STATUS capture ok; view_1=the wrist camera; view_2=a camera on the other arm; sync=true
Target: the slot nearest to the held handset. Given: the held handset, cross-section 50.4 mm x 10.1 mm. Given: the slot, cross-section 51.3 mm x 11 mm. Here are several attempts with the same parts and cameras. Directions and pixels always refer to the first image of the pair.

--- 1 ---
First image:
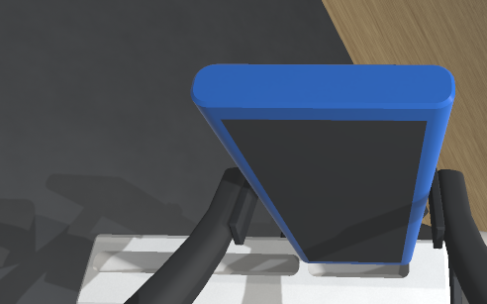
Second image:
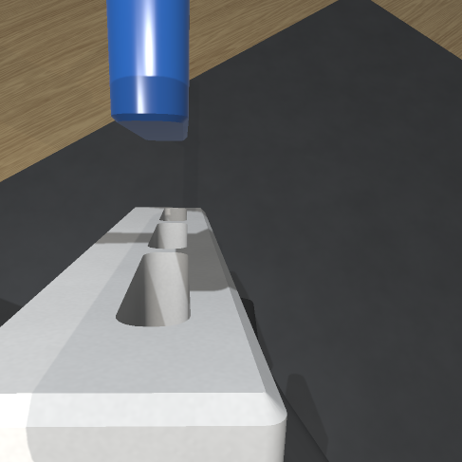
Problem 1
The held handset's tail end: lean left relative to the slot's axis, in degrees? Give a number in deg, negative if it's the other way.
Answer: 0

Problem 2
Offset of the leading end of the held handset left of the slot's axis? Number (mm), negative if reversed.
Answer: 0

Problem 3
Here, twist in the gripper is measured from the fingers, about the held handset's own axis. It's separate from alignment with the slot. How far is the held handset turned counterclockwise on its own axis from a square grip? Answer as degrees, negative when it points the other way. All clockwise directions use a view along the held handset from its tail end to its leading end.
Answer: 0

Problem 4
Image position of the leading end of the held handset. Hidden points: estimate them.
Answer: [355, 253]

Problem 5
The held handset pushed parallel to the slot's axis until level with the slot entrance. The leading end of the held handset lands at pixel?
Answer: [358, 266]

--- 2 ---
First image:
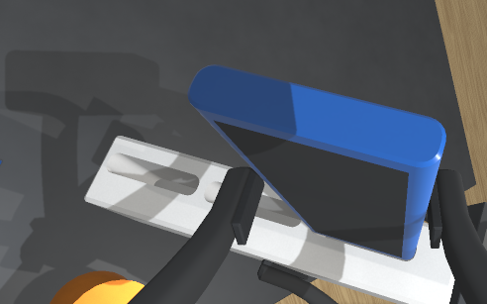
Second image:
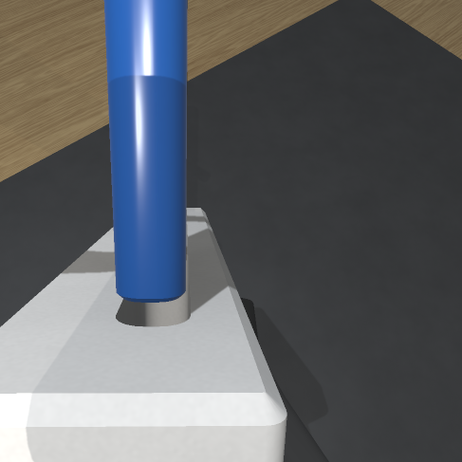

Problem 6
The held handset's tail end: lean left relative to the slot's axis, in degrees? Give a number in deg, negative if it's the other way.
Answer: 0

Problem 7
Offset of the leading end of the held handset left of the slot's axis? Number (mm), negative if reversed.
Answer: 0

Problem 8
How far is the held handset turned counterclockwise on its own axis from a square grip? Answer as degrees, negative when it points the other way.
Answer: -16

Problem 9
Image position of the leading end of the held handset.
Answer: [362, 235]

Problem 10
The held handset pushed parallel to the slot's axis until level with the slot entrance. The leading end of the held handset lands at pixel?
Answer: [362, 236]

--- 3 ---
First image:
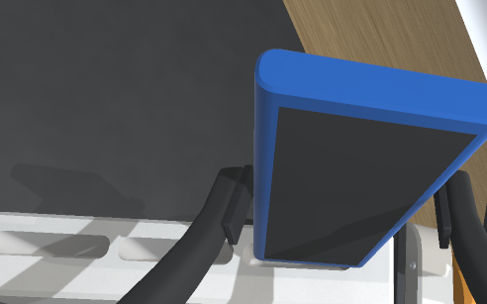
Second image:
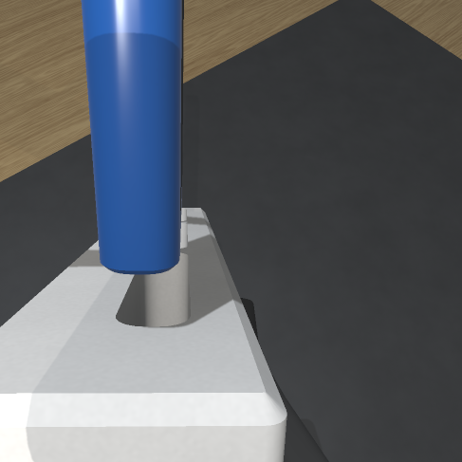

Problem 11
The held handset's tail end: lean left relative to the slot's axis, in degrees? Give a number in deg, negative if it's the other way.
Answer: -7

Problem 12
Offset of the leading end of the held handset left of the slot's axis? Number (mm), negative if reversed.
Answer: -6

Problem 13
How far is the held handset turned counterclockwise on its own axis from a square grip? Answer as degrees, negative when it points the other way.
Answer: 0

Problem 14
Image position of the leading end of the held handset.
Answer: [311, 253]

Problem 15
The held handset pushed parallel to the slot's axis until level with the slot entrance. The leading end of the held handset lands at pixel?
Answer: [311, 259]
